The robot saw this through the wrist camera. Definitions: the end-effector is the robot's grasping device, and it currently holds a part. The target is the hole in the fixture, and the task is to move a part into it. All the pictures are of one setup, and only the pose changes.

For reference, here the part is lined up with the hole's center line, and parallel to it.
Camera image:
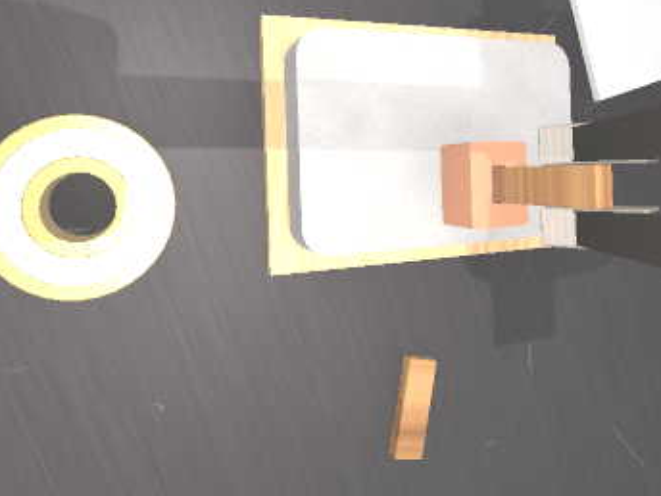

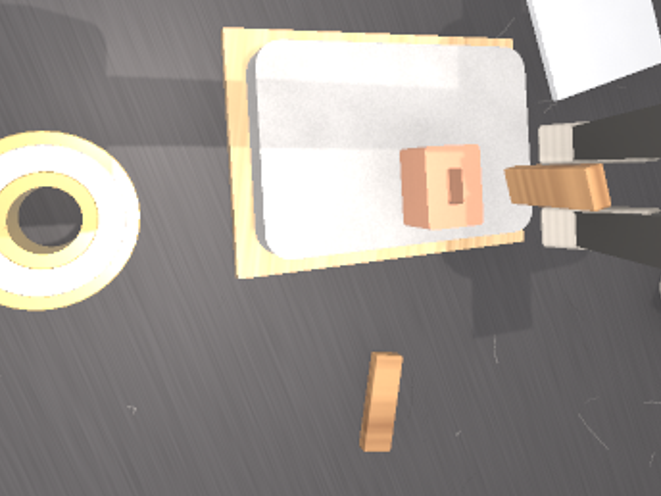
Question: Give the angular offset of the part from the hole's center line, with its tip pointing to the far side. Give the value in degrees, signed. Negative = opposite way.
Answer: 6
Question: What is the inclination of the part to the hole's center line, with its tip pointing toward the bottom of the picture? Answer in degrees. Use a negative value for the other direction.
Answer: -1
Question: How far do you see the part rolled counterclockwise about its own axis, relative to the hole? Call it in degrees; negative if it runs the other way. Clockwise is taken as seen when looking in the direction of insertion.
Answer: 11
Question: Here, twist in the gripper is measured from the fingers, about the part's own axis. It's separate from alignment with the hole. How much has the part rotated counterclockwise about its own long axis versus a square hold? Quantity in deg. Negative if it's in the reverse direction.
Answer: 13
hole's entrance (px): (455, 186)
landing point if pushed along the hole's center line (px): (480, 183)

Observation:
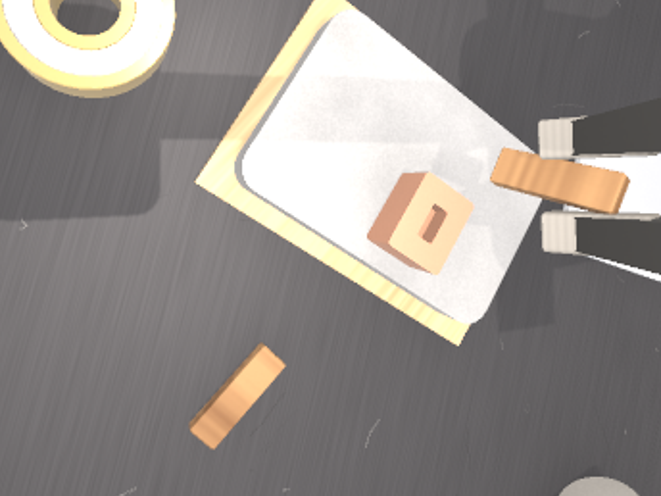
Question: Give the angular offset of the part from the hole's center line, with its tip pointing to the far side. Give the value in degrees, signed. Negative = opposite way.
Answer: -22
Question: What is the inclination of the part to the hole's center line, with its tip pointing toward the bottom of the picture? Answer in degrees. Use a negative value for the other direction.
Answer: -12
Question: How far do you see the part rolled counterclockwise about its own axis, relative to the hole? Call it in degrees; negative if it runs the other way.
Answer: 10
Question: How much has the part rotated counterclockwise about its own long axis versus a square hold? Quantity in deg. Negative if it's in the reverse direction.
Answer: -22
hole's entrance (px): (432, 223)
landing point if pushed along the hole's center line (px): (464, 167)

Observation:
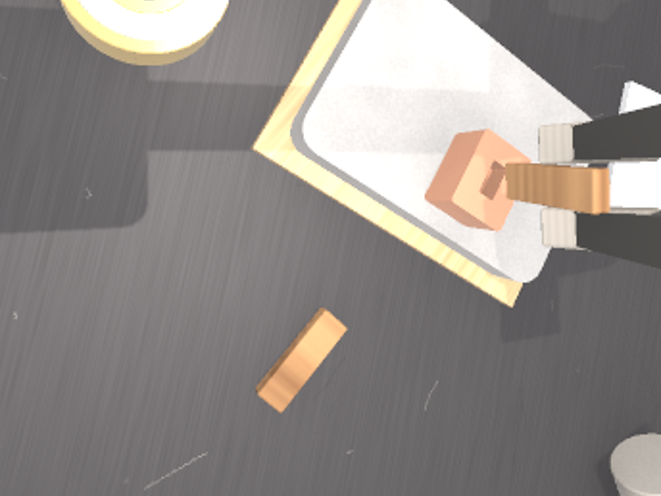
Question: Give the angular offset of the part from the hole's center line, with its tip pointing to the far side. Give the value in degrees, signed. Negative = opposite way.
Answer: 2
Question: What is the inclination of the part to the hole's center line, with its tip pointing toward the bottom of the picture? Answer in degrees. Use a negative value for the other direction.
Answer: -4
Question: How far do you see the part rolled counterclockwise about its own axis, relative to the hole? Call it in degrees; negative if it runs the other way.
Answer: 35
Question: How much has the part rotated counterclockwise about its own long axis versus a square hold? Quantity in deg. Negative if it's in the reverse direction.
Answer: 2
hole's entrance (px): (493, 180)
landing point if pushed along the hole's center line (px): (493, 180)

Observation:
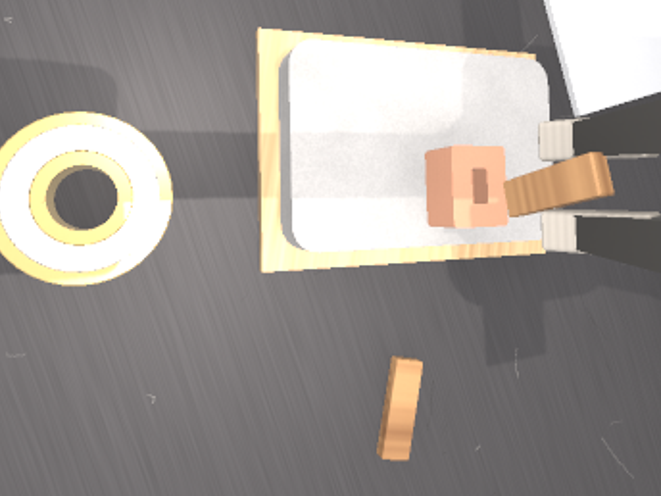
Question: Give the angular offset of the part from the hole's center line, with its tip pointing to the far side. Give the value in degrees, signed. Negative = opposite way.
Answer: 0
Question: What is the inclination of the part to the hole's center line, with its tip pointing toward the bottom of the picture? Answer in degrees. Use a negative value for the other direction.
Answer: 9
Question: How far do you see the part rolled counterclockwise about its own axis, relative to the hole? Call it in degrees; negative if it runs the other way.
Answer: 2
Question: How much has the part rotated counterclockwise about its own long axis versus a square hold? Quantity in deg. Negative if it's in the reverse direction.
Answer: 0
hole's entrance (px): (480, 186)
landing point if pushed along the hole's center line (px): (480, 200)

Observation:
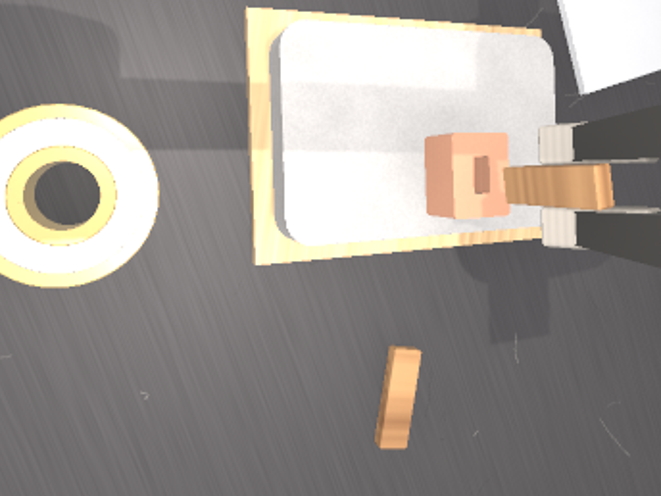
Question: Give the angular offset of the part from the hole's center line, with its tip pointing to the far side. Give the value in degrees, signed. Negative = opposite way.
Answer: 0
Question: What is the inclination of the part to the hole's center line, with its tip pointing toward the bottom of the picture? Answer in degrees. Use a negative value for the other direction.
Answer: 0
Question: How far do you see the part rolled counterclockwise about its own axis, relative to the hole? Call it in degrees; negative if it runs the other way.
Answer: 6
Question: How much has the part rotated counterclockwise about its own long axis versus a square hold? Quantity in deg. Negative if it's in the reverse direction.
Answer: 6
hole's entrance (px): (481, 174)
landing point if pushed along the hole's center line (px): (492, 184)

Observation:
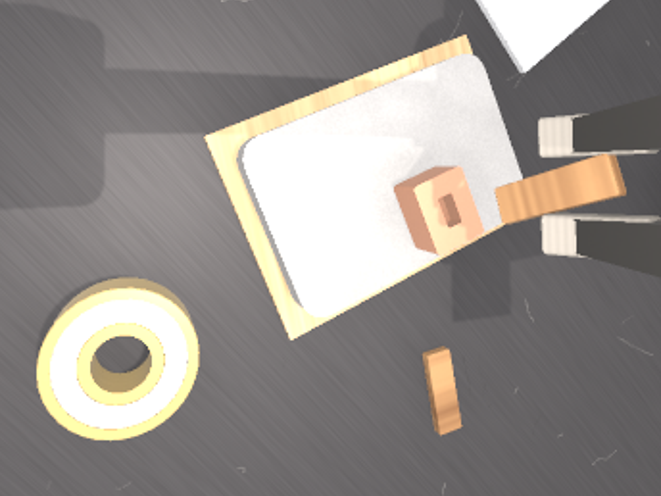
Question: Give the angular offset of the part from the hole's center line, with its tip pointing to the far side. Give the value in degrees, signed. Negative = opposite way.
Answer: -15
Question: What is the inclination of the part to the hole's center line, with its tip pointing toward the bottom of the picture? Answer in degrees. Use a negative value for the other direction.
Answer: 19
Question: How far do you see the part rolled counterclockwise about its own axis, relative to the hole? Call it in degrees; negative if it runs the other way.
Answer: -21
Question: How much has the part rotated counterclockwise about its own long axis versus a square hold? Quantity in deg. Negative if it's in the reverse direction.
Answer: -2
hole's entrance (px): (449, 210)
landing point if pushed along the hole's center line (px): (442, 199)

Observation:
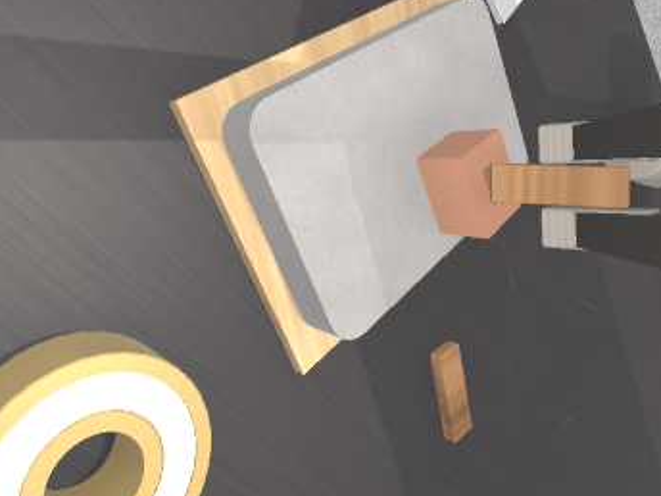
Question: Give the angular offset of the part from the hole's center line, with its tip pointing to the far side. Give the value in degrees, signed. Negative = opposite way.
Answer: -26
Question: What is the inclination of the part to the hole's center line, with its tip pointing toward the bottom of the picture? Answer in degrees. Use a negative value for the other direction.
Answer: -1
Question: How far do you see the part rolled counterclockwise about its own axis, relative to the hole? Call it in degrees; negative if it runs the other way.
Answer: -25
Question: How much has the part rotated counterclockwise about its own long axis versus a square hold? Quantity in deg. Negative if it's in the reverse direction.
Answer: 1
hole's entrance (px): (493, 183)
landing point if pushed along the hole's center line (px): (486, 181)
